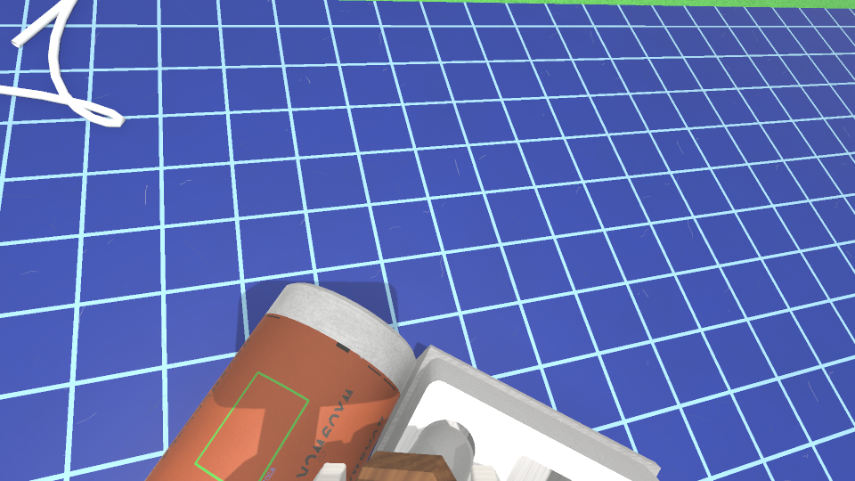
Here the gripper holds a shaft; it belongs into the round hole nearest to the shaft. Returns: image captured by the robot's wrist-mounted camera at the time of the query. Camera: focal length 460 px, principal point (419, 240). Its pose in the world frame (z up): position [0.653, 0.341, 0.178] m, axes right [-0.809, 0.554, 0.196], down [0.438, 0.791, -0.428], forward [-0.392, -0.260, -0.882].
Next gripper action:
Swing the shaft's rear end 15 degrees to the right, pivoting on its tip. Then push it straight in.
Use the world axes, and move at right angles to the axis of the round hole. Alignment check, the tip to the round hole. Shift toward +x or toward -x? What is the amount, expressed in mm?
0.0 mm
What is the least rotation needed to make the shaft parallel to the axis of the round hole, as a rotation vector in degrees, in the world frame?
[-7, -11, 6]
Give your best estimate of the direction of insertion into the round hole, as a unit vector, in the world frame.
[-0.41, -0.24, -0.88]
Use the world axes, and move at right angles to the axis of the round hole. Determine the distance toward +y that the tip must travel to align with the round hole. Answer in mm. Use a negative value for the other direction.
+0.1
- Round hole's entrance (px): (445, 449)
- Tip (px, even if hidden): (445, 452)
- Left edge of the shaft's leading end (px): (423, 450)
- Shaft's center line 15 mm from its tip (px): (434, 472)
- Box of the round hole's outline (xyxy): [416, 419, 474, 478]
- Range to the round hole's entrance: 17.4 cm
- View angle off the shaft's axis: 27 degrees
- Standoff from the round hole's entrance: 2.2 mm
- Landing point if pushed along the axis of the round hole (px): (445, 449)
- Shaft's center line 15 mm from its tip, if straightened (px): (446, 474)
